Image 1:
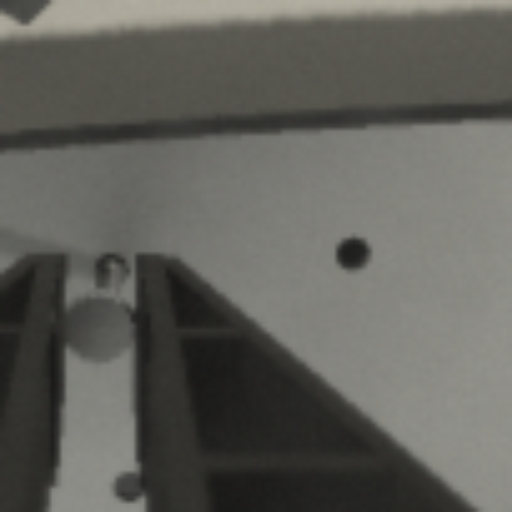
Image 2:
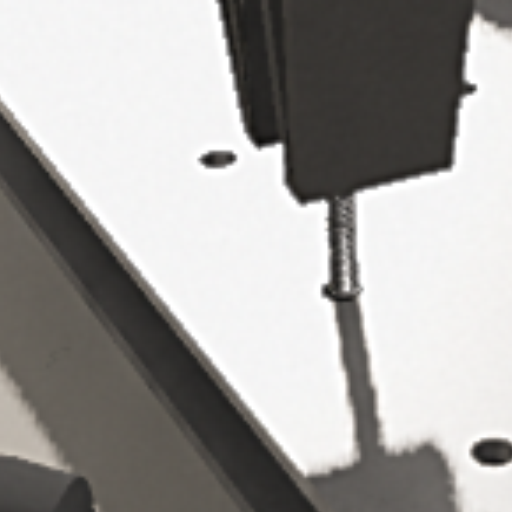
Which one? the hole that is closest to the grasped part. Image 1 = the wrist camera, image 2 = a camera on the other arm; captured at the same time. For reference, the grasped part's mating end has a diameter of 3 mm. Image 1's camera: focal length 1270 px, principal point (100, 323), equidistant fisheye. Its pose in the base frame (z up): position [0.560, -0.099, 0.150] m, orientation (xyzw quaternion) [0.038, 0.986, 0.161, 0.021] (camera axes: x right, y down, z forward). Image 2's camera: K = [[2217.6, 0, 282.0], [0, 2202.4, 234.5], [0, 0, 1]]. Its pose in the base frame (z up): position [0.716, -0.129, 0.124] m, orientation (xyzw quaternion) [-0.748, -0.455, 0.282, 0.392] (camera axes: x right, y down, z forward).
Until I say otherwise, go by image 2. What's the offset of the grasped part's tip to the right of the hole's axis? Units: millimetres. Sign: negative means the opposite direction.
0.3

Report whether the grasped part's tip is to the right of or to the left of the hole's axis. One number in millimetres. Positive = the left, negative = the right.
-0.3

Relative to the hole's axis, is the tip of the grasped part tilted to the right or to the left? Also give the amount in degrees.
1 degree left
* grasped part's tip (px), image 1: (111, 273)
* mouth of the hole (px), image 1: (111, 270)
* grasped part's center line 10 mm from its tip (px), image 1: (104, 299)
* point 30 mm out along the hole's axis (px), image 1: (104, 362)
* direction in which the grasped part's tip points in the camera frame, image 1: [0.07, -0.32, 0.95]
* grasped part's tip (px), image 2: (344, 287)
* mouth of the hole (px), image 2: (341, 289)
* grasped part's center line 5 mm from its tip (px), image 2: (342, 241)
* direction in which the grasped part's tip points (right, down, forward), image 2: [0.05, 0.82, 0.57]
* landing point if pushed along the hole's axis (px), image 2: (344, 289)
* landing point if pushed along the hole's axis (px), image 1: (111, 272)

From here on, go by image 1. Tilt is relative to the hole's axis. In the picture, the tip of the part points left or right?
right
